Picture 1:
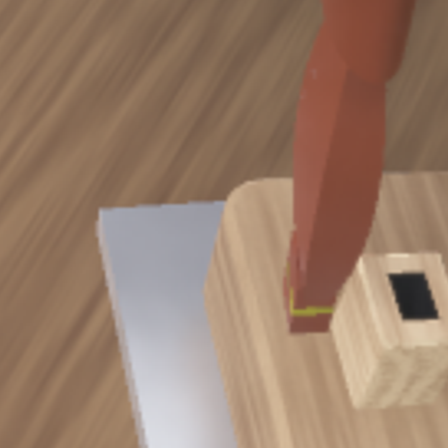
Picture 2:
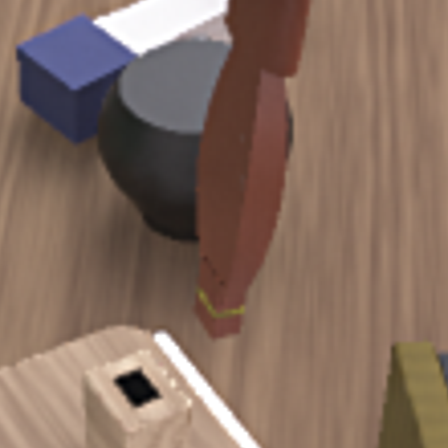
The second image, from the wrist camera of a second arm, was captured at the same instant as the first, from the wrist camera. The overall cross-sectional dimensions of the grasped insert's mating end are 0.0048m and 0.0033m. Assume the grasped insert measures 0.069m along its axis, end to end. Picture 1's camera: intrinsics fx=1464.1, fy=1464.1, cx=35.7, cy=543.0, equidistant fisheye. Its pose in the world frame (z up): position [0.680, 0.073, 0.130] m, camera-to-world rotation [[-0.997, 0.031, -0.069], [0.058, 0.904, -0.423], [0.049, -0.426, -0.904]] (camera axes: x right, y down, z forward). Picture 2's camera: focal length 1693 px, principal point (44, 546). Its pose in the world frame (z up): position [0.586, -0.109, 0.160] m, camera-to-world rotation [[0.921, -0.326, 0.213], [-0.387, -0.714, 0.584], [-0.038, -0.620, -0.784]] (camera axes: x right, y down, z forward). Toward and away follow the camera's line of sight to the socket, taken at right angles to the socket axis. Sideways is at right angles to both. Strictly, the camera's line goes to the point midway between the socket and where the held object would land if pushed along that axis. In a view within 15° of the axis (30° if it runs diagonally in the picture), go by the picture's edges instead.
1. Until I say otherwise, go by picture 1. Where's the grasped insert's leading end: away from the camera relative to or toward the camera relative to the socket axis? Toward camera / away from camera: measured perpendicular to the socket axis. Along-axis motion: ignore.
Toward
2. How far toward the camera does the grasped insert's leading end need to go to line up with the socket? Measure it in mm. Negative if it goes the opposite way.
-7.8
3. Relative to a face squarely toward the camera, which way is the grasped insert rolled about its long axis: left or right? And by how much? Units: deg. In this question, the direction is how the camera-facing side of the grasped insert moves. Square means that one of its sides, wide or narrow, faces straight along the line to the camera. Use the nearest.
Right, 16°
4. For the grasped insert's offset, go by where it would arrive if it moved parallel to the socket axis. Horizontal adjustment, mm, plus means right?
8.0 mm
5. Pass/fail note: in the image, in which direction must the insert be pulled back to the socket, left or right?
Right
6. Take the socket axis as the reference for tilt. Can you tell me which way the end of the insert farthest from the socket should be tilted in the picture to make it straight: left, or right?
Right
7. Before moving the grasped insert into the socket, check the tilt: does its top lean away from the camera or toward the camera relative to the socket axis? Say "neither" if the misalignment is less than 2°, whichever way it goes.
Toward
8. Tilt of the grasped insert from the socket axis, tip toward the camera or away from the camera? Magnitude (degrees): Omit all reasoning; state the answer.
Away, 3°
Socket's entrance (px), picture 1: (413, 296)
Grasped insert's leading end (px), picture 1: (304, 310)
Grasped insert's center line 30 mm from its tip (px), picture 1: (354, 60)
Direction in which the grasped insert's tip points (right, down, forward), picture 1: [0.04, 0.41, 0.91]
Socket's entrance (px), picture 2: (136, 387)
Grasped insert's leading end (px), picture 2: (216, 323)
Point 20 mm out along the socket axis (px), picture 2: (137, 244)
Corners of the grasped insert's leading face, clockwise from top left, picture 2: (193, 312), (221, 306), (239, 334), (211, 341)
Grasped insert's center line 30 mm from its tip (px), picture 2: (254, 82)
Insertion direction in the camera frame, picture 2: [0.04, 0.62, 0.78]
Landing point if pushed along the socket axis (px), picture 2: (215, 338)
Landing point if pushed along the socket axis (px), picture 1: (299, 325)
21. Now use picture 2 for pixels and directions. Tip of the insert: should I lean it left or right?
Right.
